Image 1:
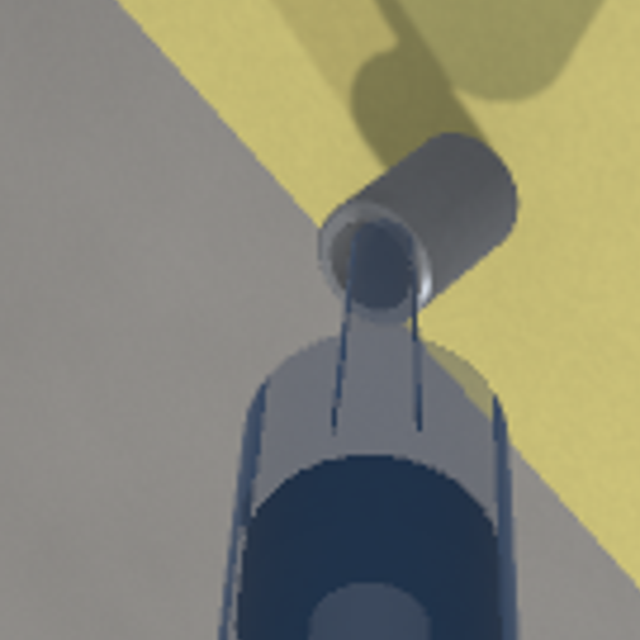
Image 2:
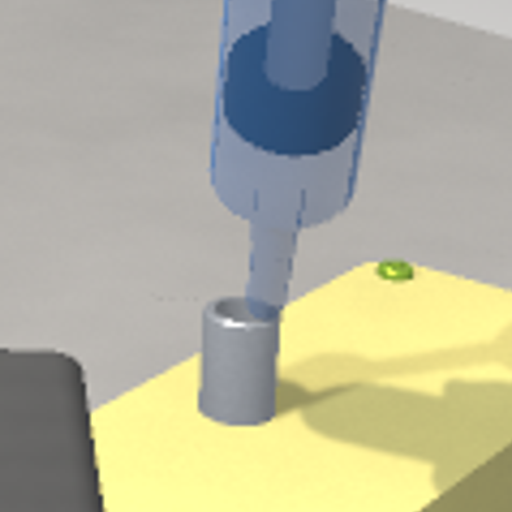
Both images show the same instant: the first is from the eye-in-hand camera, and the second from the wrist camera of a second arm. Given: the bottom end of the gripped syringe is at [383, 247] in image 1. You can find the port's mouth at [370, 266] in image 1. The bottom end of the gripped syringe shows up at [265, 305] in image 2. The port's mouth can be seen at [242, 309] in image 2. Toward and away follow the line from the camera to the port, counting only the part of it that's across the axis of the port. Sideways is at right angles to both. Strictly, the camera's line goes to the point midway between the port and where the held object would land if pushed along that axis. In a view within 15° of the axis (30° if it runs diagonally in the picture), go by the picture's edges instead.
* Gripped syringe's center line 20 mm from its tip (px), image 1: [377, 406]
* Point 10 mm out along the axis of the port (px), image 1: [295, 325]
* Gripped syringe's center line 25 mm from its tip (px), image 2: [282, 171]
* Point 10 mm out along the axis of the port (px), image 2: [246, 234]
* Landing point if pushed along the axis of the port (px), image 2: [264, 316]
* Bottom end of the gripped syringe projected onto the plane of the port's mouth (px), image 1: [393, 239]
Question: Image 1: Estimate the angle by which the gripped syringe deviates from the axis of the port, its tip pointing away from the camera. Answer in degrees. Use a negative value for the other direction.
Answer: +20.3
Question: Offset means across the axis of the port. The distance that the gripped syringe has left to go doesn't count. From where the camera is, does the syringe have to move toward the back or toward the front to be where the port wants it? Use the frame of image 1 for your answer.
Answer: back
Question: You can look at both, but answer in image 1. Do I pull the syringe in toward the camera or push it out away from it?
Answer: Push it out away from the camera, 3 mm.
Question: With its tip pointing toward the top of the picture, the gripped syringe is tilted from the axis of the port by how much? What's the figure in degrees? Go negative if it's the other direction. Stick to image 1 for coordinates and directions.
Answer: +21.9
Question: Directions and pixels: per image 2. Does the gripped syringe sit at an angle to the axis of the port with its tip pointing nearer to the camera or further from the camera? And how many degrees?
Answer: 29.4 deg further
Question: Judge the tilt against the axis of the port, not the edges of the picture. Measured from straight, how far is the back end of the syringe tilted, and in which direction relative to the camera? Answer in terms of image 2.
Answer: 29.4°, toward the camera
